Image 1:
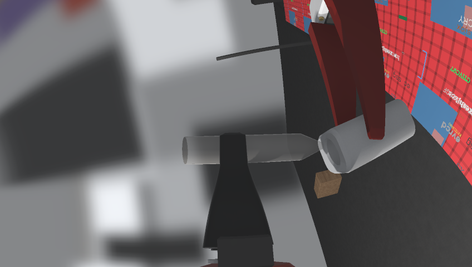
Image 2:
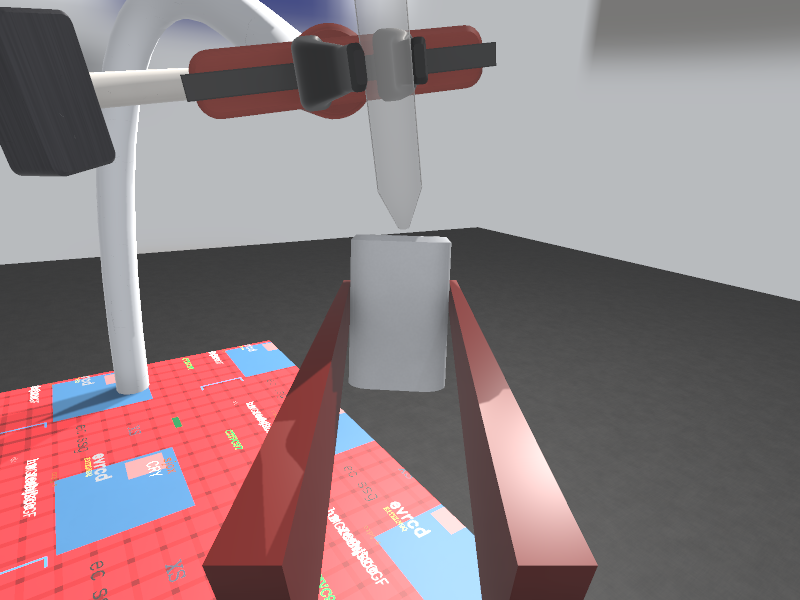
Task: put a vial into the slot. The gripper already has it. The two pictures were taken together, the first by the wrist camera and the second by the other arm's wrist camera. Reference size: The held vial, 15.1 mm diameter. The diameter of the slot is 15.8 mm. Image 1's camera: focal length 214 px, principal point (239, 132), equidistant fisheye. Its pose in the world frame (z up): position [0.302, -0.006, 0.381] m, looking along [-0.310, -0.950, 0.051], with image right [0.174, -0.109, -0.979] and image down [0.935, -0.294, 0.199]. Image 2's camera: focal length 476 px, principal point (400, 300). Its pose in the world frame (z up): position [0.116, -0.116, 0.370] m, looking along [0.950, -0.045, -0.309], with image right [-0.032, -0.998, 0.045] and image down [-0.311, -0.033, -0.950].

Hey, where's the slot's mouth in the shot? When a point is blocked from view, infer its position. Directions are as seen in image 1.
(331, 153)
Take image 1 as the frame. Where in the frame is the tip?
(322, 145)
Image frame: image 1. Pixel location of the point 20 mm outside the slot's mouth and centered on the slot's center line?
(300, 167)
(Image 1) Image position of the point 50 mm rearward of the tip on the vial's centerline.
(234, 149)
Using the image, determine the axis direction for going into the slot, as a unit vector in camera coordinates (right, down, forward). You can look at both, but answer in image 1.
[0.93, -0.36, 0.01]
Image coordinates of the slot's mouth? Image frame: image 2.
(396, 235)
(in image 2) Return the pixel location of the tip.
(403, 227)
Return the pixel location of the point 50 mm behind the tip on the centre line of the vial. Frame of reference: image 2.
(387, 68)
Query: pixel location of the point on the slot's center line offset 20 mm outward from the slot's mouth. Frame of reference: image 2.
(397, 178)
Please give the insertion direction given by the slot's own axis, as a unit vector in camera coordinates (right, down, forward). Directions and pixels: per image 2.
[-0.03, 0.99, 0.14]
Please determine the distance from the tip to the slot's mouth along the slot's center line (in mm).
3 mm
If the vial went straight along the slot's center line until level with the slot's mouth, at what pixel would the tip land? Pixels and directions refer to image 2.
(403, 235)
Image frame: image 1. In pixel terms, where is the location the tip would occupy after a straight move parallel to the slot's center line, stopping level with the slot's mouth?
(325, 144)
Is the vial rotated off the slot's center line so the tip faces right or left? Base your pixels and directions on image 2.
right
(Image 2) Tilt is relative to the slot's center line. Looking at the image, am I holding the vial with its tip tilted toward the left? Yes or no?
No
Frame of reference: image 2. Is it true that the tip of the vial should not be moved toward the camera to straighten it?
No
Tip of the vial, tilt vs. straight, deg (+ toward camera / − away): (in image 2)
-18°
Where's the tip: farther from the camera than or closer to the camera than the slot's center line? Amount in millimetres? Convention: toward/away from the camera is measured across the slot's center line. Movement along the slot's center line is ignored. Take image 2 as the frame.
closer, 6 mm
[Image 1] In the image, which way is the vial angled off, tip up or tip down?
Tip down
